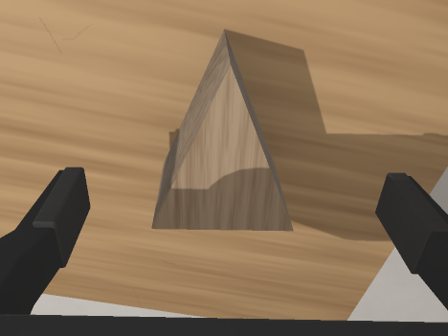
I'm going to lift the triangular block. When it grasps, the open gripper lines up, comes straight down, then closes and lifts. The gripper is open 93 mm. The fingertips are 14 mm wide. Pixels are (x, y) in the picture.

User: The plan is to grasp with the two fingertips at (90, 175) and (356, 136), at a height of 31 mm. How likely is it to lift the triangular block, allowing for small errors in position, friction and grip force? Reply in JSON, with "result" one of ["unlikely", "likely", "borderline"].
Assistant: {"result": "likely"}
